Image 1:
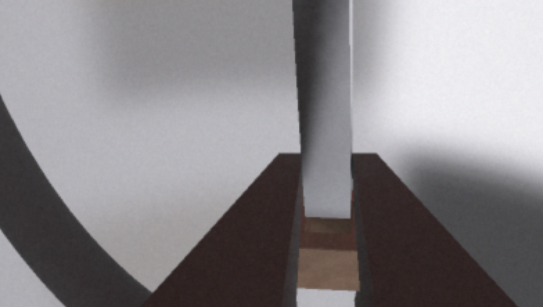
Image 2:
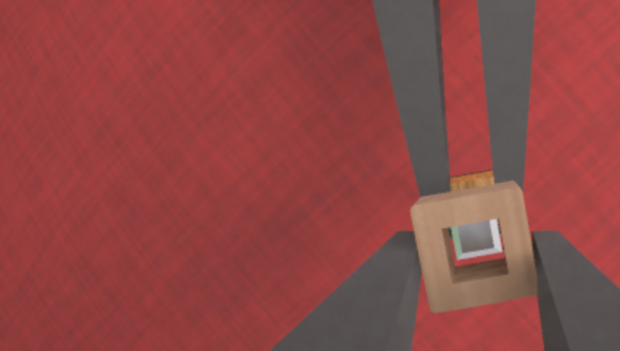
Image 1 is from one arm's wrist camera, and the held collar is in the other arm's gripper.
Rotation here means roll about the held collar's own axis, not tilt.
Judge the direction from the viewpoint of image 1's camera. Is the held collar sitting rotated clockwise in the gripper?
yes
